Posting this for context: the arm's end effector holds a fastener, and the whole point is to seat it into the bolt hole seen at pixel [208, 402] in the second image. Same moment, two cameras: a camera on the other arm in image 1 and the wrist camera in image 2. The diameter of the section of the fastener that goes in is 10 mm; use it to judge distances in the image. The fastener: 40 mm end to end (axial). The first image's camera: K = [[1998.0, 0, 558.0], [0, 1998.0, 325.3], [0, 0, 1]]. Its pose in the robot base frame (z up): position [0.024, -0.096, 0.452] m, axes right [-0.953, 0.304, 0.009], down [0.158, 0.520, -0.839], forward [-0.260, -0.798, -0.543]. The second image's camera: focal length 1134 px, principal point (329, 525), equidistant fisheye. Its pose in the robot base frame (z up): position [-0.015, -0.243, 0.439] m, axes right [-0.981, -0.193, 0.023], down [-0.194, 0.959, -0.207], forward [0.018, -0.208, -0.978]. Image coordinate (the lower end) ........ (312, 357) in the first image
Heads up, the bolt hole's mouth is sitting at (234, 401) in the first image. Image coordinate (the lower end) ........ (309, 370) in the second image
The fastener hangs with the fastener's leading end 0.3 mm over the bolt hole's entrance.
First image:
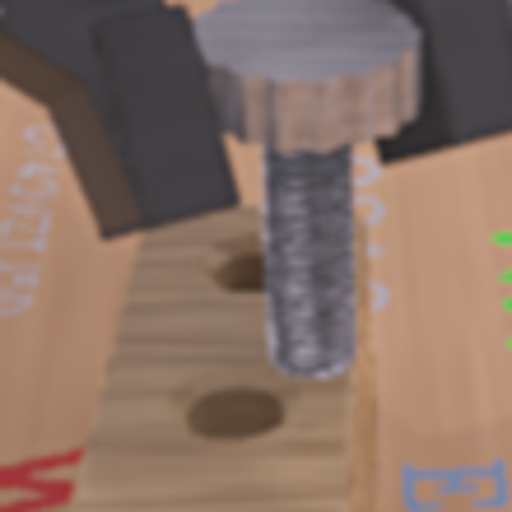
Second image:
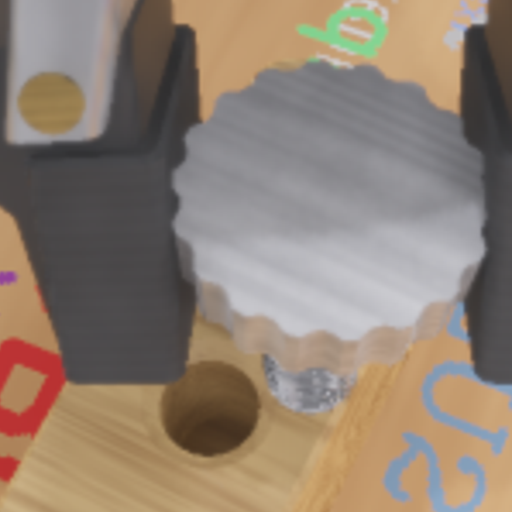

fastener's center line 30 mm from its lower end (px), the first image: (305, 118)
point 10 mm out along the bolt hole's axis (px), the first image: (227, 324)
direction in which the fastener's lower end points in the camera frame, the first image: [-0.04, 0.85, 0.53]
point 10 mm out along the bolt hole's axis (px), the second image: (200, 370)
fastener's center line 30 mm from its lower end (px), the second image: (325, 247)
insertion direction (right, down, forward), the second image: [-0.02, 0.21, 0.98]
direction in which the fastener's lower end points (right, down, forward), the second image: [-0.06, 0.21, 0.98]
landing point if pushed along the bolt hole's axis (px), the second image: (309, 371)
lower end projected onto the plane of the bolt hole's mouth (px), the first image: (312, 360)

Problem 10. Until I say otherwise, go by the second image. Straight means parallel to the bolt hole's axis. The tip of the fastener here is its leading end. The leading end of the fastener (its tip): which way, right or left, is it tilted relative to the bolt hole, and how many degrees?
Left, 2°

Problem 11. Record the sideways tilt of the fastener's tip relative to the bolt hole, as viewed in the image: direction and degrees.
Left, 2°

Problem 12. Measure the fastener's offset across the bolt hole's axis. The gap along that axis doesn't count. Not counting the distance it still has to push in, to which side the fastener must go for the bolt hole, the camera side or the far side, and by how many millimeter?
To the camera side, 2.1 mm.

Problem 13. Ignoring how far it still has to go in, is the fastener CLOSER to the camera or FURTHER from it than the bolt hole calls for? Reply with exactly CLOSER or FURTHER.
FURTHER

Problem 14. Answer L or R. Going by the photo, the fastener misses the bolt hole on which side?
R

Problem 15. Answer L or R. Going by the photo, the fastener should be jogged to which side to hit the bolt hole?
L
